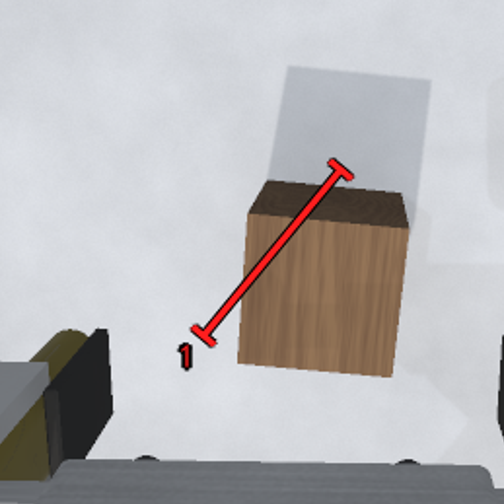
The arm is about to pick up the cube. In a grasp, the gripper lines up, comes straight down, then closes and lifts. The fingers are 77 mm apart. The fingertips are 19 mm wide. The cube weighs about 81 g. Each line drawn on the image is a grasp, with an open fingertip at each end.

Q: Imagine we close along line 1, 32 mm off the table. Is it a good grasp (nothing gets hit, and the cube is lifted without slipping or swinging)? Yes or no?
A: No
